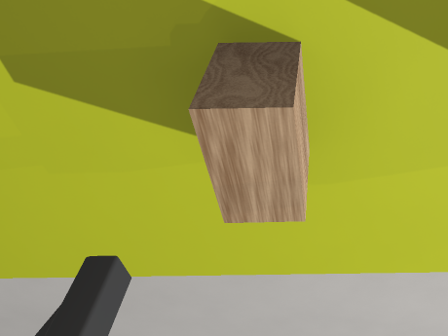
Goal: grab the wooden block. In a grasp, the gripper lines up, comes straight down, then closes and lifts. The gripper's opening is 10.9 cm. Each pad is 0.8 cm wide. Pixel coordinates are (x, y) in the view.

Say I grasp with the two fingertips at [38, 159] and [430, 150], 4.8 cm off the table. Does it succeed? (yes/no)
no
